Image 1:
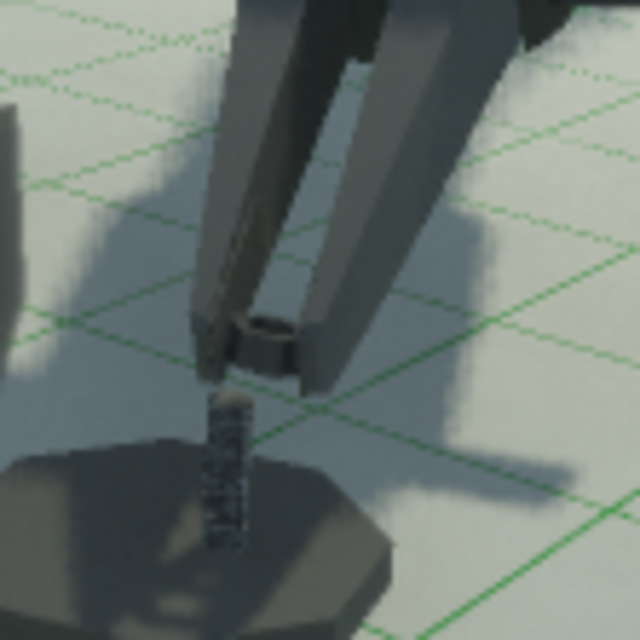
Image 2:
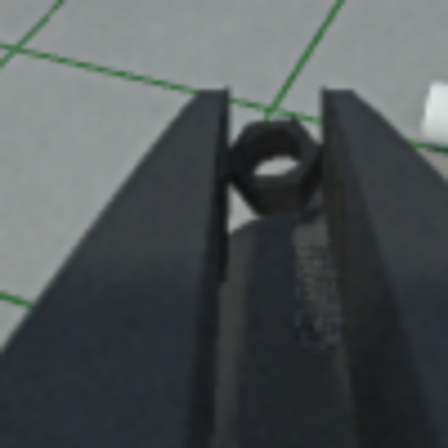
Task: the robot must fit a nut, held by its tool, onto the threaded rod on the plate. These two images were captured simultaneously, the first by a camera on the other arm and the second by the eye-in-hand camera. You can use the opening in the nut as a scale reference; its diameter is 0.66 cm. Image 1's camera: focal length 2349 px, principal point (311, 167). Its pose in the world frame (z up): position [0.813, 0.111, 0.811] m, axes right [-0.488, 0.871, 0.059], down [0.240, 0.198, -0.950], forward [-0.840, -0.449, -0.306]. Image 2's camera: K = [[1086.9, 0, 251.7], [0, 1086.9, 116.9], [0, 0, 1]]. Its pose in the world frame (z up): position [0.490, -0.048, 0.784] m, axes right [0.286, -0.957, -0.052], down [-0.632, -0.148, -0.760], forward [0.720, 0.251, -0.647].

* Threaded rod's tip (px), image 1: (231, 397)
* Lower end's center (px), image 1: (264, 365)
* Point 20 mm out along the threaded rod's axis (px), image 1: (239, 249)
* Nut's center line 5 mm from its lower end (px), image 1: (272, 327)
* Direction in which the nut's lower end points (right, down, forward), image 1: [-0.20, 0.96, 0.21]
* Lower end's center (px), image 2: (278, 181)
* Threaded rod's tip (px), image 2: (318, 224)
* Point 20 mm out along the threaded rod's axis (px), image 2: (316, 90)
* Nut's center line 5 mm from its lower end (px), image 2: (272, 152)
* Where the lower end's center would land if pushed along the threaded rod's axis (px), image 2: (280, 216)
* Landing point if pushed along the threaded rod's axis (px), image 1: (261, 407)
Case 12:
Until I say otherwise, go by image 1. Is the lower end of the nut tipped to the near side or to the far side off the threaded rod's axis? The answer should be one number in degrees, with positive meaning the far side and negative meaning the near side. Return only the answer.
-5
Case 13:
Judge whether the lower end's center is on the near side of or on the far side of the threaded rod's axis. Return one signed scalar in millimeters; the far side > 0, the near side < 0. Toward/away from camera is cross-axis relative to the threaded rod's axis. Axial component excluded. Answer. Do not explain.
-2.5
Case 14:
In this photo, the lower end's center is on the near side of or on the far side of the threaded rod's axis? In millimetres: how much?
2.5 mm to the near side
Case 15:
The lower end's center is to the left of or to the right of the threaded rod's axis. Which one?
Right
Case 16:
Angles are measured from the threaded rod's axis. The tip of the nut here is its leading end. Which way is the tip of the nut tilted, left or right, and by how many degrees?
Left, 8 degrees
